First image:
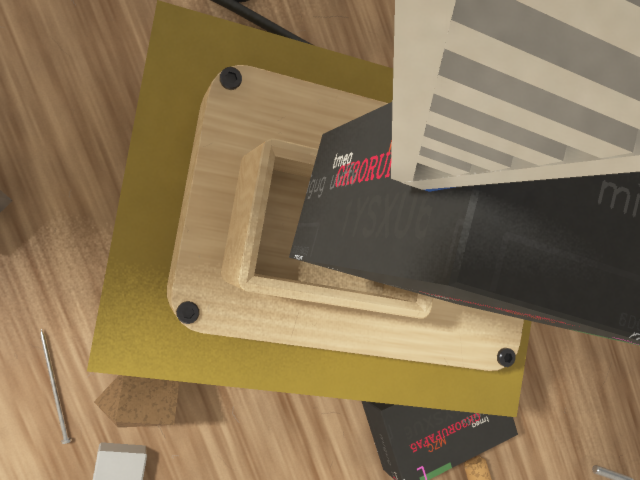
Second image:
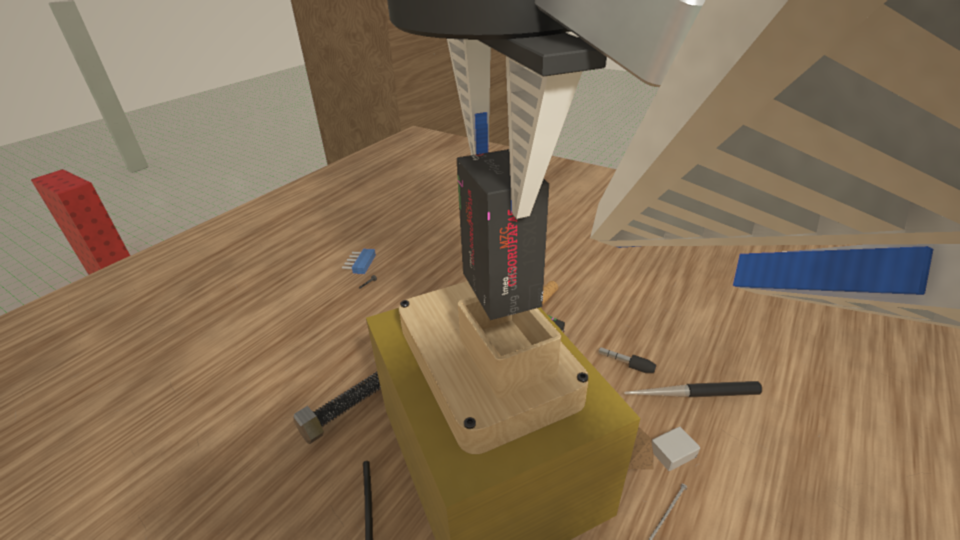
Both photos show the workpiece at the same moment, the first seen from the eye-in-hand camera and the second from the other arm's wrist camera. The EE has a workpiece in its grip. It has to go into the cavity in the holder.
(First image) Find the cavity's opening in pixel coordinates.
(351, 232)

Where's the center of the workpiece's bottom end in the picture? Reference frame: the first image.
(391, 222)

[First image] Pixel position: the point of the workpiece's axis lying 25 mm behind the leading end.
(445, 221)

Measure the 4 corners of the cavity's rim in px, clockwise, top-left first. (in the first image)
(277, 155), (438, 192), (419, 303), (255, 276)

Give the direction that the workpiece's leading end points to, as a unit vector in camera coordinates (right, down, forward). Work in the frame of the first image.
[-0.31, -0.02, 0.95]

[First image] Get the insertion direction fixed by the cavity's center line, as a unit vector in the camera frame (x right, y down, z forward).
[-0.30, -0.01, 0.95]

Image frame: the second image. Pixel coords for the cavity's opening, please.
(507, 318)

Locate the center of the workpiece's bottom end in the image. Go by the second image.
(500, 290)

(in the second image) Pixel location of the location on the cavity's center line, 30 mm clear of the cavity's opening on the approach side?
(507, 274)

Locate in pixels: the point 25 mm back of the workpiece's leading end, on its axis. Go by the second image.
(500, 251)

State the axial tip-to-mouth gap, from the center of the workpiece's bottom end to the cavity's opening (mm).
19.2

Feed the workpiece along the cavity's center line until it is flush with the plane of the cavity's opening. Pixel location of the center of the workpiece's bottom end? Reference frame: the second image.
(500, 317)

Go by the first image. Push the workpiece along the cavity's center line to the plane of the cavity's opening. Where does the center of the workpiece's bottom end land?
(361, 223)

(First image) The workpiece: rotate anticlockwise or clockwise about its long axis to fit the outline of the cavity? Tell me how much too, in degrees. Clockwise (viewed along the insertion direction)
5 deg anticlockwise

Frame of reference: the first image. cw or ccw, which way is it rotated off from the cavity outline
cw

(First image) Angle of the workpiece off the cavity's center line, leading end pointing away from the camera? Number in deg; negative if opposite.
0

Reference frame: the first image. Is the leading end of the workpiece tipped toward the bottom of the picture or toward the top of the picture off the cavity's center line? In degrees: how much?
1 deg up

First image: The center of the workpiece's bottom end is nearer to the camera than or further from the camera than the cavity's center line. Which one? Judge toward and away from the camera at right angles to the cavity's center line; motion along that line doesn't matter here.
Further

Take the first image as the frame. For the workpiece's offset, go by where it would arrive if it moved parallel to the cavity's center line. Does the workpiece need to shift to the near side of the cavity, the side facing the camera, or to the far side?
near
